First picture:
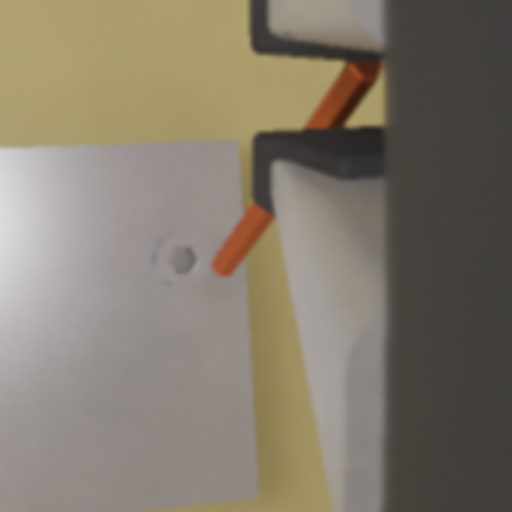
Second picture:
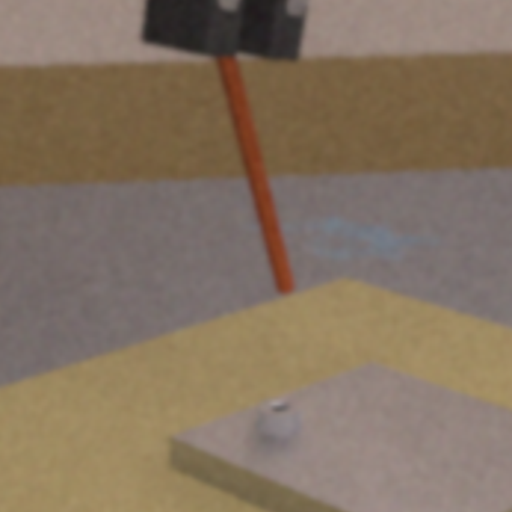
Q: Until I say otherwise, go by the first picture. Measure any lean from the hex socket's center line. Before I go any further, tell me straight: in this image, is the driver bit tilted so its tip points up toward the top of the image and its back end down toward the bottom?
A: No

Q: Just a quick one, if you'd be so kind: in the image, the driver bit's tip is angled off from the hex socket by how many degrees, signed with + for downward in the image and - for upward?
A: +21°
